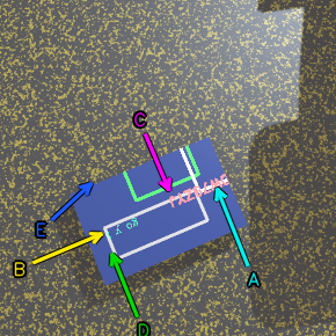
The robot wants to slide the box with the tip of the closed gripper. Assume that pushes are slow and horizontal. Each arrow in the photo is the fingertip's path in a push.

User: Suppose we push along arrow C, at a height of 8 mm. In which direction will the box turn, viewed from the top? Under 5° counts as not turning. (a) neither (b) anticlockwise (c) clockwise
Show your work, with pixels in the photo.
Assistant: The push goes from (145, 134) to (168, 189).
In the photo, it goes mostly down.
The center of mass is at (157, 210).
The push's line passes right of the center of mass.
Pushing down, right of the center of mass, turns it clockwise.
Answer: c
